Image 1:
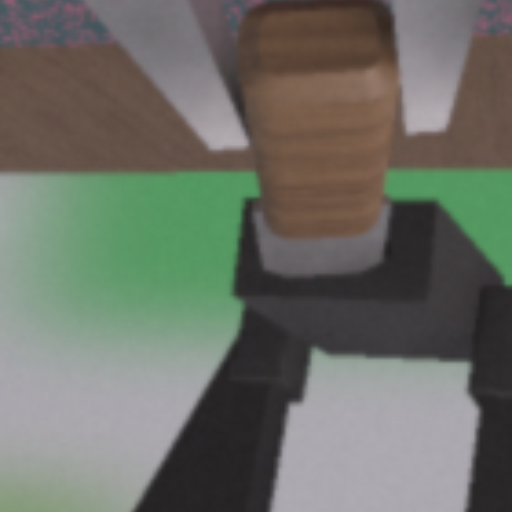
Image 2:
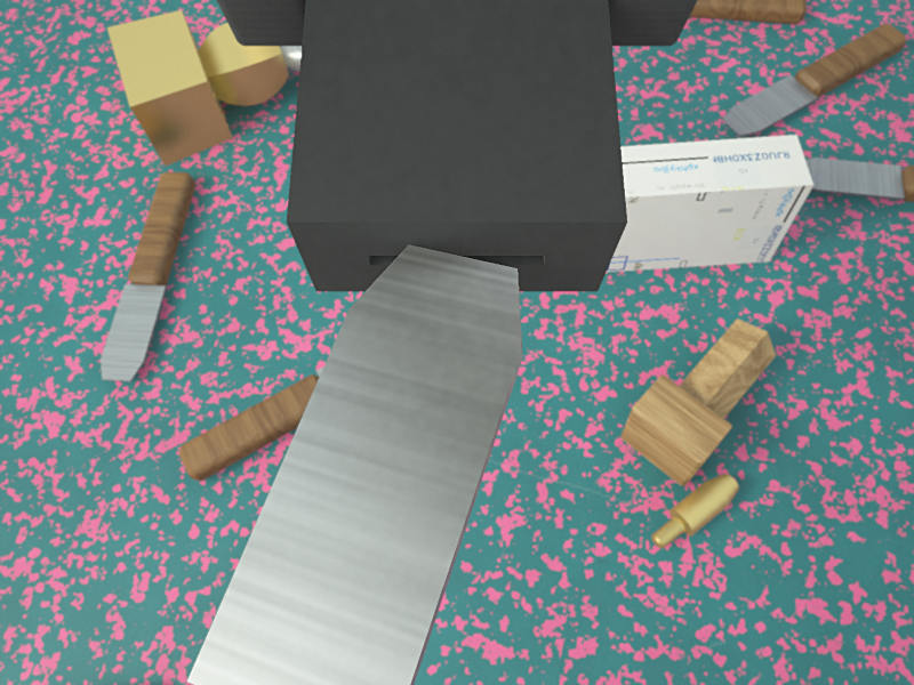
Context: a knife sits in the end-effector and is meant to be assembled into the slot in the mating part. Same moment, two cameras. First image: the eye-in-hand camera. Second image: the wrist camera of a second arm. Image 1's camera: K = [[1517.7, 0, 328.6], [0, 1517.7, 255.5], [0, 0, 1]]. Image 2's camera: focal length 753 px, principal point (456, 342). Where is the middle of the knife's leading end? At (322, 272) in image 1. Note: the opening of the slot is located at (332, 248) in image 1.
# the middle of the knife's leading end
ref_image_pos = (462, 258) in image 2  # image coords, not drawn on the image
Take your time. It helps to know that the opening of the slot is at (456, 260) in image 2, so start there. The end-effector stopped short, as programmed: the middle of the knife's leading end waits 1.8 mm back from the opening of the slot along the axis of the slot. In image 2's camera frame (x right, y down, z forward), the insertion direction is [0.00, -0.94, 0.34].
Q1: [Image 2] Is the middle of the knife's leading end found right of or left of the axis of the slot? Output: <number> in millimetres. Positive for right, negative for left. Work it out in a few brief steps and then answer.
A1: Tip at (462, 258), slot at (456, 260)
Gap along the axis ≈ 1.8 mm
Pushed straight in, it lands at (462, 240)
Its miss has a component of 5.5 px right
Scale that way ≈ 10.31 px/mm
Offset = 5.5 / 10.31 = 0.5 mm
Answer: 0.5
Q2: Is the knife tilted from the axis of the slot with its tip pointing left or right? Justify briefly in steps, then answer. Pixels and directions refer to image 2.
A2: Tip at (462, 258)
30 mm back along its center line: (340, 574)
If it were straight, that would be at (463, 596)
The difference has a component of 122.3 px left
At about 12.54 px/mm, that's 122.3 / 12.54 = 9.8 mm
Its tail end leans asin(9.8 / 30) = 19° that way, so its tip points right
Answer: right
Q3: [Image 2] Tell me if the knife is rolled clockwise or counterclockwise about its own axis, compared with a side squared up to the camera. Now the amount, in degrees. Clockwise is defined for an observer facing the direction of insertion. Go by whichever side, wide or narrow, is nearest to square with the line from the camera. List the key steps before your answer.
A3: Across its tip, its midline runs from (409, 246) to (517, 270)
Square to the camera, that would run from (408, 237) to (516, 279)
So it's rolled about 19° counterclockwise
Answer: 19° counterclockwise
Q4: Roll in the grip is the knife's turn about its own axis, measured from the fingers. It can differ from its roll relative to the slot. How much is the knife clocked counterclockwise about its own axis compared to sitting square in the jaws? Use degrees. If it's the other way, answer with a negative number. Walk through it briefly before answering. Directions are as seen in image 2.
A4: Across its tip, its midline runs from (409, 246) to (517, 270)
Square in the fingers, that would run from (409, 246) to (517, 270)
So it's rolled about 0°
Answer: 0
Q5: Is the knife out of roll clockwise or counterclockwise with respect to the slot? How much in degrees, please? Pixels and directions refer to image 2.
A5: 10° counterclockwise
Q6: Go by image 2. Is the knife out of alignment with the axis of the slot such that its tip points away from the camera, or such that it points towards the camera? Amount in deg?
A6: 2° away
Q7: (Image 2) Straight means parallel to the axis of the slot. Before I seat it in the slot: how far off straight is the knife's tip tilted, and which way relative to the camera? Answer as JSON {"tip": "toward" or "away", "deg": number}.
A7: {"tip": "away", "deg": 2}
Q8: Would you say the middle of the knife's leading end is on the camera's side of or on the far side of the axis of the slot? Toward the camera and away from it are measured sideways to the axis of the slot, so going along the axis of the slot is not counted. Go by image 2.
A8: camera's side
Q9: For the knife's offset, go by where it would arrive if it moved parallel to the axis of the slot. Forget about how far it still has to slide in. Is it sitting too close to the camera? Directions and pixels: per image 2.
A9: Yes
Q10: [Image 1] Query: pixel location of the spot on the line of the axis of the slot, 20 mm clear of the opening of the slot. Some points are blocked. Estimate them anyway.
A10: (286, 209)
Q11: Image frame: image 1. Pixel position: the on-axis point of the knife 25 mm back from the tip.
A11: (321, 233)
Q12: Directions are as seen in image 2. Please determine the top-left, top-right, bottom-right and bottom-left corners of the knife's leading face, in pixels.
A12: (408, 244), (517, 268), (518, 272), (410, 248)
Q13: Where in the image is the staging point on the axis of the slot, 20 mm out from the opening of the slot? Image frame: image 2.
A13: (456, 459)
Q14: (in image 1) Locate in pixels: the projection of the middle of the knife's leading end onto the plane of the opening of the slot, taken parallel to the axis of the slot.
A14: (326, 275)
